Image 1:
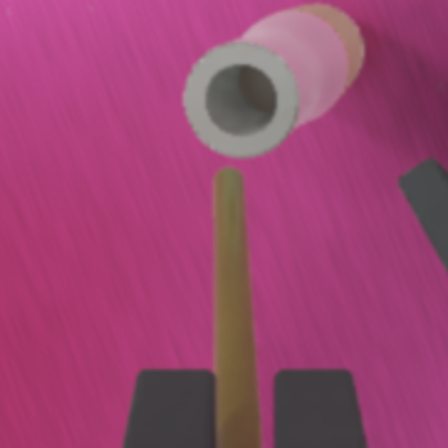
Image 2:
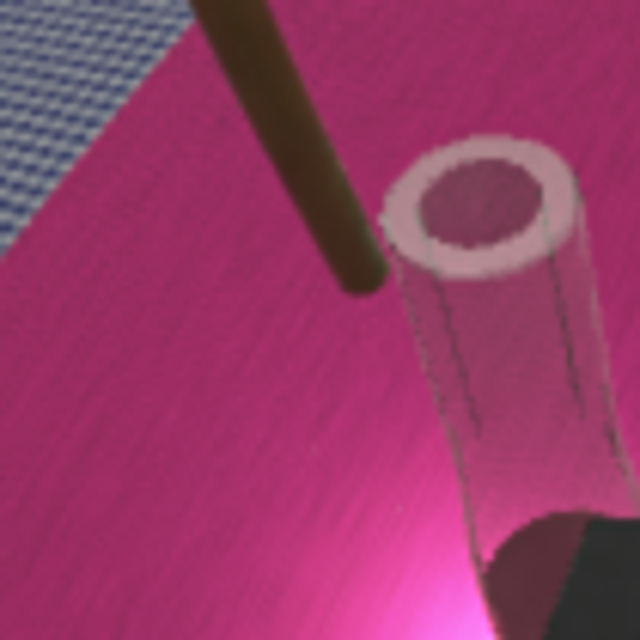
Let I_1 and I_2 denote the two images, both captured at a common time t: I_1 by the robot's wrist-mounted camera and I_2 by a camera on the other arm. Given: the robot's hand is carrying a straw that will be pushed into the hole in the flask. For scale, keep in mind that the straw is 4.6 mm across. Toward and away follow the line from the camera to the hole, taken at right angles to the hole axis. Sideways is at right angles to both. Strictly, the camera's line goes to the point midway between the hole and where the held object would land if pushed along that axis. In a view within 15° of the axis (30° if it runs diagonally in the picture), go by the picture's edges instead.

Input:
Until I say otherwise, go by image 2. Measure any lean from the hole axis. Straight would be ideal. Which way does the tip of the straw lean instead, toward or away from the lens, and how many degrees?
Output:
Away from the lens, 15°
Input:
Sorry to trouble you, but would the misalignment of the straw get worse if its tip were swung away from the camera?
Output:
Yes
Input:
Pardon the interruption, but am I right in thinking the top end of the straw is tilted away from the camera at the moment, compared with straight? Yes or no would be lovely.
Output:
No
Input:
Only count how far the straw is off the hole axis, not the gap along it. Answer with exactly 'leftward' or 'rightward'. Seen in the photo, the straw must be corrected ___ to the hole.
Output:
rightward
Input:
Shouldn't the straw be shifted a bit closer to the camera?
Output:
No
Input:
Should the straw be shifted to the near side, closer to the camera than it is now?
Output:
No
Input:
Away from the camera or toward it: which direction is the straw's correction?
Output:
Away from the camera.
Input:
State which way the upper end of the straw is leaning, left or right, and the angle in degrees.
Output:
Left, 4 degrees
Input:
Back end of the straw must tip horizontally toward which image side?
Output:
Right
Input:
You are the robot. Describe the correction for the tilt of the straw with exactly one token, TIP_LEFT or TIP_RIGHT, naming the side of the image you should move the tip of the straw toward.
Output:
TIP_LEFT
